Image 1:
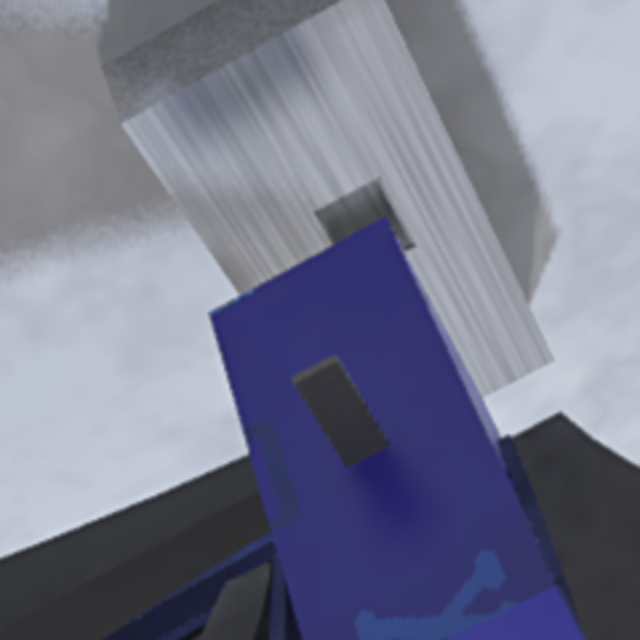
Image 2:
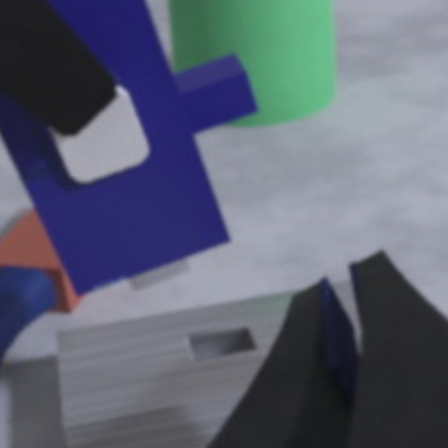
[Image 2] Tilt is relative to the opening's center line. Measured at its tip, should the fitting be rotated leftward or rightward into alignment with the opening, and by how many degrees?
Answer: Leftward, 12°
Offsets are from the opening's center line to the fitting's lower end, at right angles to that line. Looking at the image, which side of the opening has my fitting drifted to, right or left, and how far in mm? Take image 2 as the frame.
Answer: Left, 8 mm
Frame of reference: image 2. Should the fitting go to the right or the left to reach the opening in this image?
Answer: The right
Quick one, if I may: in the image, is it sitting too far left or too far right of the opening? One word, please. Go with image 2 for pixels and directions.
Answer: left
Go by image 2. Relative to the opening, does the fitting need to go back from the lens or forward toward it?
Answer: Back from the lens, 6 mm.
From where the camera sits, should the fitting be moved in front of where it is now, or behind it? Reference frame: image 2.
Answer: behind
